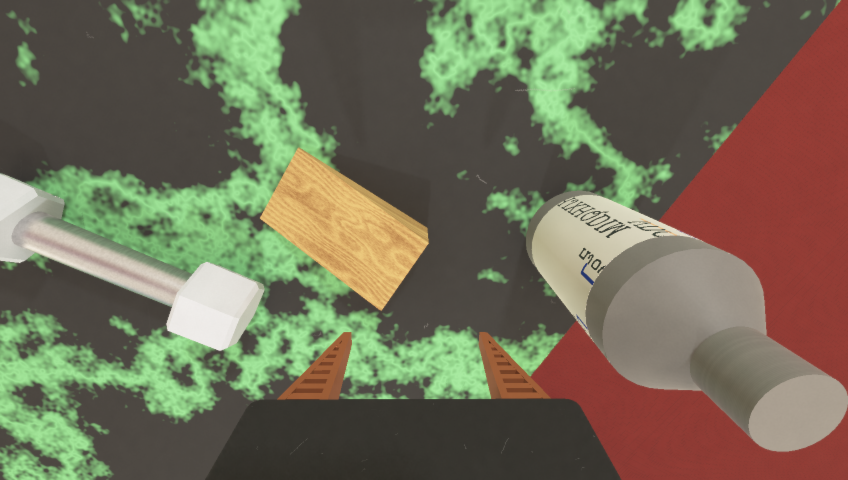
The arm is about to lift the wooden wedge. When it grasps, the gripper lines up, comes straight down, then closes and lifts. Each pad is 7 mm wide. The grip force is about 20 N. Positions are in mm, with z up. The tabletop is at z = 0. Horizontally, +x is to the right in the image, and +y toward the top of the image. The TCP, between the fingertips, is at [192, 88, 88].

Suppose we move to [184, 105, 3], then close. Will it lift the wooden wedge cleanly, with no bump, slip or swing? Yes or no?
No
